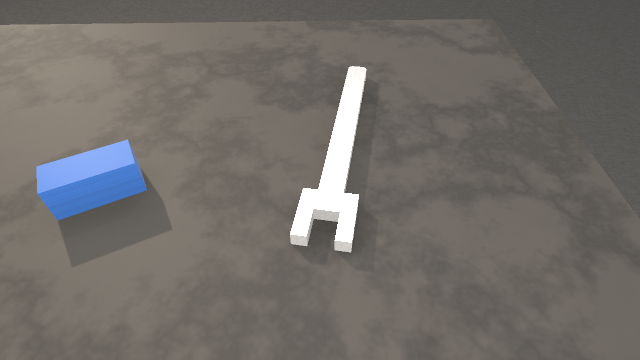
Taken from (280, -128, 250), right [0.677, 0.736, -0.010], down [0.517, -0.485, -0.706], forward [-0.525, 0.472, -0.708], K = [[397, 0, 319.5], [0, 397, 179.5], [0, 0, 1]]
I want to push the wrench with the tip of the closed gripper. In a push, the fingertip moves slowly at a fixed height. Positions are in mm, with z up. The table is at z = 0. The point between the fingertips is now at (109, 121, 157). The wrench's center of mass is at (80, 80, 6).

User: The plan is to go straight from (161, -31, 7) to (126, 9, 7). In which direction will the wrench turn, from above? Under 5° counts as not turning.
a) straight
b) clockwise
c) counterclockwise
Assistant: a
